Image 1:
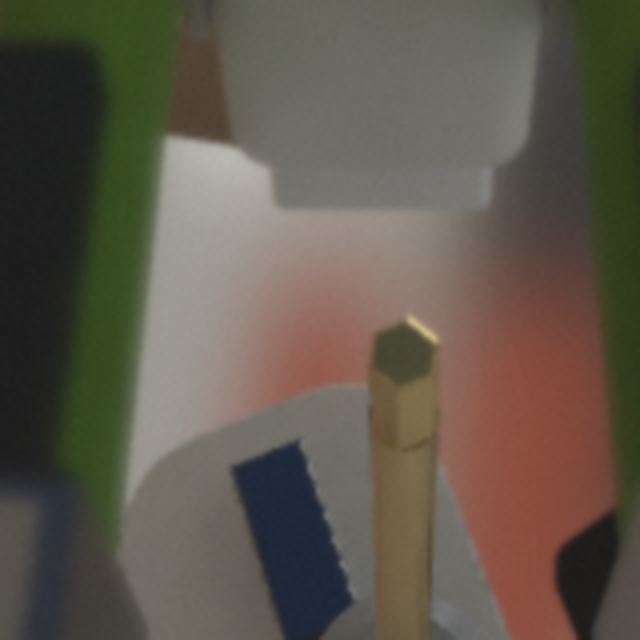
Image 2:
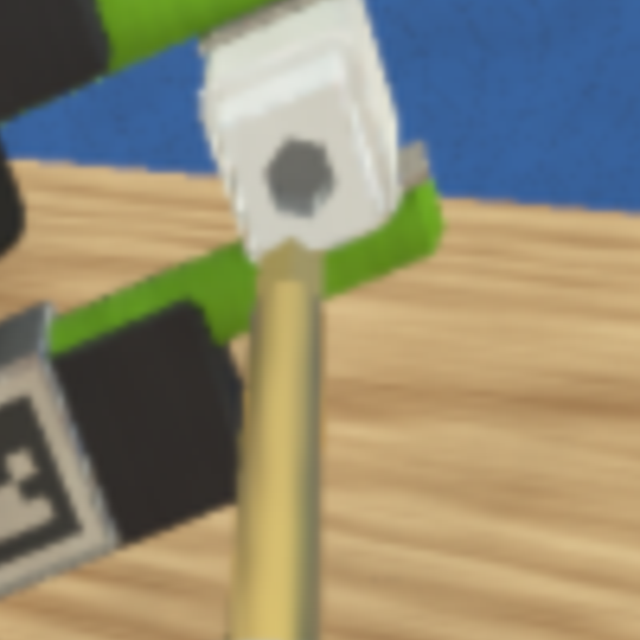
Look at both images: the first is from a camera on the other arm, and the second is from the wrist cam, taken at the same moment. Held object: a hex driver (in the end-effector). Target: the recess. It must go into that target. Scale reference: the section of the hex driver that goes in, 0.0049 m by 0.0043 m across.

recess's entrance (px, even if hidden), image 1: (381, 123)
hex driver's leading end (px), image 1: (404, 353)
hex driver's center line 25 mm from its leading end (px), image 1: (403, 490)
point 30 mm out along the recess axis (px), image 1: (385, 362)
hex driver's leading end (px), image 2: (290, 276)
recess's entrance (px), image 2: (300, 178)
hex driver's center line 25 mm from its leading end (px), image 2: (284, 402)
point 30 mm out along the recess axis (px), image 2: (295, 301)
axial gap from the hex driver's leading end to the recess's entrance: 28.7 mm
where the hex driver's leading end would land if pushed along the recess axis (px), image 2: (295, 161)
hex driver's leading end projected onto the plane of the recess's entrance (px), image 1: (405, 122)

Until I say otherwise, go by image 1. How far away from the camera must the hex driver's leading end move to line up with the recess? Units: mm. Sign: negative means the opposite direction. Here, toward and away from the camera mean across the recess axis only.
-0.1

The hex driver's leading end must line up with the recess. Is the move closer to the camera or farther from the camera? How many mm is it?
0.1 mm closer

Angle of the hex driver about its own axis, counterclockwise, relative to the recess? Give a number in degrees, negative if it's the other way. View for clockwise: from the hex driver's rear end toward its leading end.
-22
